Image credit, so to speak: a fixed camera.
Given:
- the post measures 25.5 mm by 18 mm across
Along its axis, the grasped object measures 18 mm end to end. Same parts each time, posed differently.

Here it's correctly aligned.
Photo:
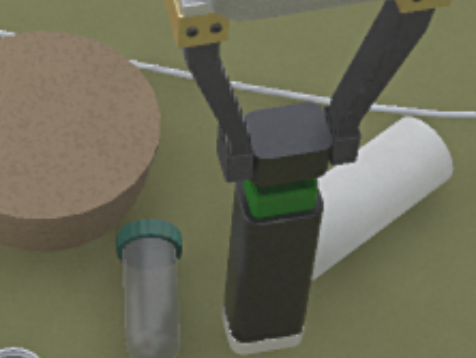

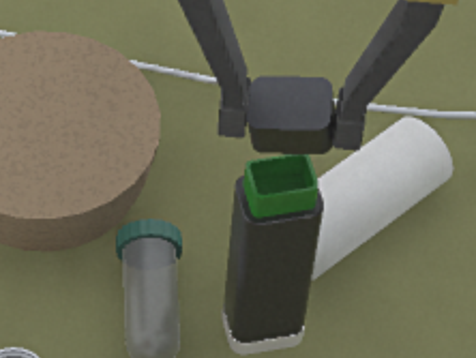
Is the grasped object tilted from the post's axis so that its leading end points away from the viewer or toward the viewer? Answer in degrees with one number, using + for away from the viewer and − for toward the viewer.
7
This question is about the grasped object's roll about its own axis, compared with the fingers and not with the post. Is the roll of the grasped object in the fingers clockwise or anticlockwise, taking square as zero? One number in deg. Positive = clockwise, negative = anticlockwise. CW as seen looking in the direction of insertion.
0
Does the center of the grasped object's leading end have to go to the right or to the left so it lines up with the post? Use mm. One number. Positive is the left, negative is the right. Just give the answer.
2
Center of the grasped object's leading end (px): [293, 128]
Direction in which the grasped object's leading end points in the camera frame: [0.22, 0.54, 0.81]
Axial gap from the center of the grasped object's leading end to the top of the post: 27 mm

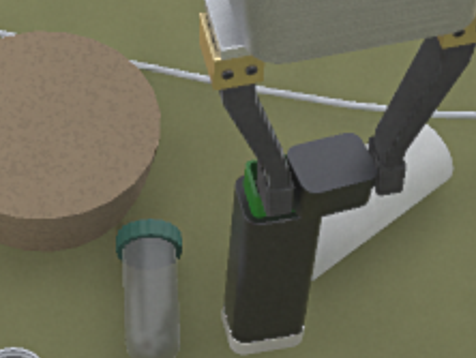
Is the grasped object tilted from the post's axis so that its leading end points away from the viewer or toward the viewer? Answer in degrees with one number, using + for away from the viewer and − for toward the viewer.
-1
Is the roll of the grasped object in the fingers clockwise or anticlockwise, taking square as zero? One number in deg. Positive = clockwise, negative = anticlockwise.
-8
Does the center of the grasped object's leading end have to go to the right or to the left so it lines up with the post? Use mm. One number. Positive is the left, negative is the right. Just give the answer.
17
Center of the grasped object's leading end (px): [324, 190]
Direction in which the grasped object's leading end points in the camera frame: [-0.02, 0.63, 0.78]
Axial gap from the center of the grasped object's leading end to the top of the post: 1 mm

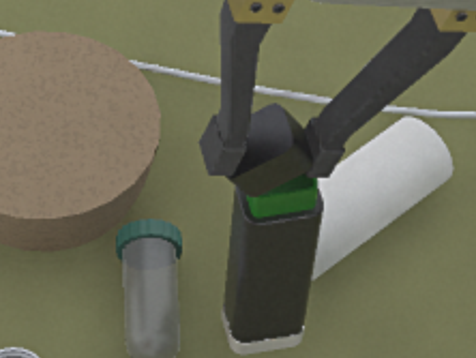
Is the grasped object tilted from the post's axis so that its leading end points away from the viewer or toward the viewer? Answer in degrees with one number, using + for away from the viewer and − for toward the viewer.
12
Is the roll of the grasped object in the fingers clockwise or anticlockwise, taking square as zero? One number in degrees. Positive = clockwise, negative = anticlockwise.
0
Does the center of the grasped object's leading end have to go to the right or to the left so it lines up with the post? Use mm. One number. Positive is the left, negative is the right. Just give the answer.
-4
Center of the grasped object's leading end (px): [274, 160]
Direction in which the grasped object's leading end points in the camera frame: [0.56, 0.45, 0.70]
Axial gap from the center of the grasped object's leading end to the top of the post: 10 mm

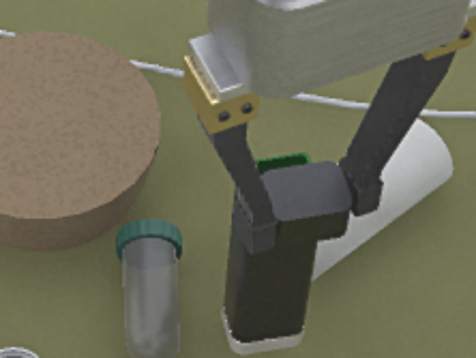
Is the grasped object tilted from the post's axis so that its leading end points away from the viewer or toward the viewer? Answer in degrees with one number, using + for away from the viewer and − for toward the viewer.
0
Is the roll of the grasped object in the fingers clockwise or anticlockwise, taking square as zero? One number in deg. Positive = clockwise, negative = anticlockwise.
12
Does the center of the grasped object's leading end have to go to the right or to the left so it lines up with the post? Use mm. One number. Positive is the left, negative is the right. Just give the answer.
10
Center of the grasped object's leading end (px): [302, 217]
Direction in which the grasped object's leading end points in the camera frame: [0.05, 0.62, 0.78]
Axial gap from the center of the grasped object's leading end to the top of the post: 9 mm

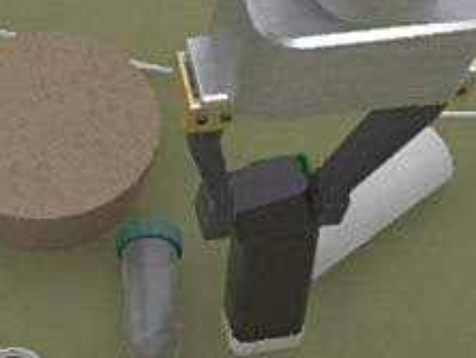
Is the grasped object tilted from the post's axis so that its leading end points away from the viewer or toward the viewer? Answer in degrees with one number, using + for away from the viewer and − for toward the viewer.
-11
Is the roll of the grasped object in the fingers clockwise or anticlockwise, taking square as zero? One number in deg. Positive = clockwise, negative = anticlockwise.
2
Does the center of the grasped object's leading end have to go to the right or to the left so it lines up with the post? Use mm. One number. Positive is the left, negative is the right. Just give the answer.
-2
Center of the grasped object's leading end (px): [271, 217]
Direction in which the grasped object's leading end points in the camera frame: [0.28, 0.76, 0.59]
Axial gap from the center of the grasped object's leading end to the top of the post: 5 mm

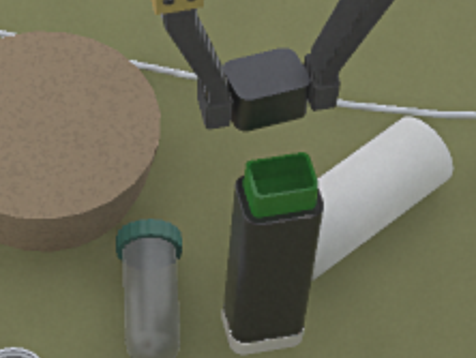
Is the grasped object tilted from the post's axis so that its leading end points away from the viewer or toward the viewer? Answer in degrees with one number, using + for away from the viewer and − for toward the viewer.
-7
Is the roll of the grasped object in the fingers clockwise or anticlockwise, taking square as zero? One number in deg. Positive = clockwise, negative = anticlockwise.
-8
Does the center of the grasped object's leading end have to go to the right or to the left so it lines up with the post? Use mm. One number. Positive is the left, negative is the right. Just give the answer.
-10
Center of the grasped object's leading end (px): [263, 105]
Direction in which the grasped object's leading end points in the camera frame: [0.04, 0.71, 0.71]
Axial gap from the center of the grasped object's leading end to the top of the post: 6 mm
